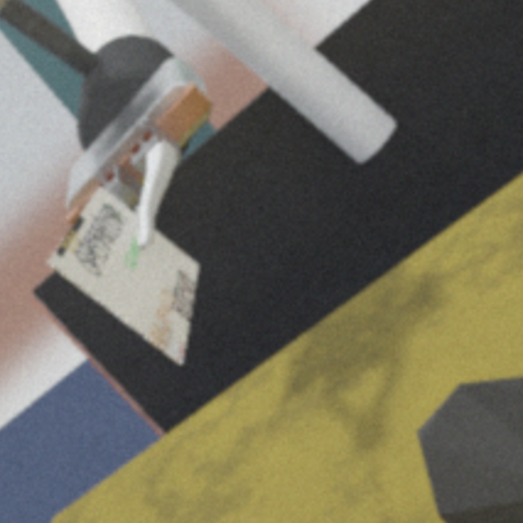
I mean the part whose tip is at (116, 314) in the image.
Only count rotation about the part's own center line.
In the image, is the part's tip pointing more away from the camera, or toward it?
toward
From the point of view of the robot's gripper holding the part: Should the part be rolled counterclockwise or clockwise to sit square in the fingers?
counterclockwise
